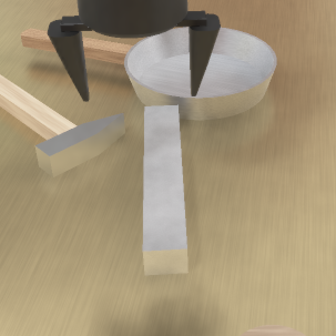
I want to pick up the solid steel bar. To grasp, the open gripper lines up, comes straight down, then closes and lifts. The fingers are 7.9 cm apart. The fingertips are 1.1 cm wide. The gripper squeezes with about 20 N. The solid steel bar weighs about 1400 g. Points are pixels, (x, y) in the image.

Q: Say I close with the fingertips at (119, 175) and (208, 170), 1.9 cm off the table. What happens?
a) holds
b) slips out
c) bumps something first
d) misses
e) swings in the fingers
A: a
